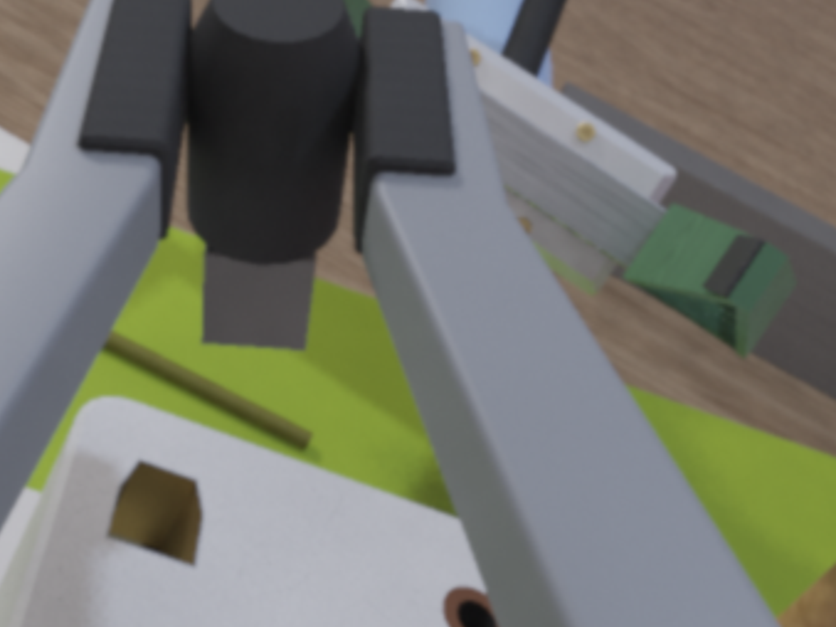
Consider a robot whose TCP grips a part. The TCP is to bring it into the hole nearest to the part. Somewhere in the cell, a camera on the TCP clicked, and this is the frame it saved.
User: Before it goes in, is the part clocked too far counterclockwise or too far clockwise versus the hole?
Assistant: counterclockwise

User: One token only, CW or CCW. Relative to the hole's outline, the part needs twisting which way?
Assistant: CW

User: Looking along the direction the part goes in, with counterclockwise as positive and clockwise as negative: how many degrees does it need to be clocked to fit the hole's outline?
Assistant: -5.0°

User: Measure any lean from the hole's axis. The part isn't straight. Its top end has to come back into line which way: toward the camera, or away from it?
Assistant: away

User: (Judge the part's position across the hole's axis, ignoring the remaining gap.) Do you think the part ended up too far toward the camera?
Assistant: Yes

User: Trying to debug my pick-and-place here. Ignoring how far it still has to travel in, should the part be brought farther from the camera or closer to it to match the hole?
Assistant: Farther

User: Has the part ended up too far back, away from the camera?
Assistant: No

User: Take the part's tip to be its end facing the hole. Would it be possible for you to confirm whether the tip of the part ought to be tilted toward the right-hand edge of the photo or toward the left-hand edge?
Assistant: It ought to be tilted toward the left-hand edge.

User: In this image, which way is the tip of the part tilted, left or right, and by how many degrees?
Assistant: Right, 14.6 degrees

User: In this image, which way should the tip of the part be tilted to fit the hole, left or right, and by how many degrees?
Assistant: Left, 14.6 degrees

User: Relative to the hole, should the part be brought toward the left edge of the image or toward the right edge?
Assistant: It should be brought toward the right edge.

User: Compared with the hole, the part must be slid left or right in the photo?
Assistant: Right
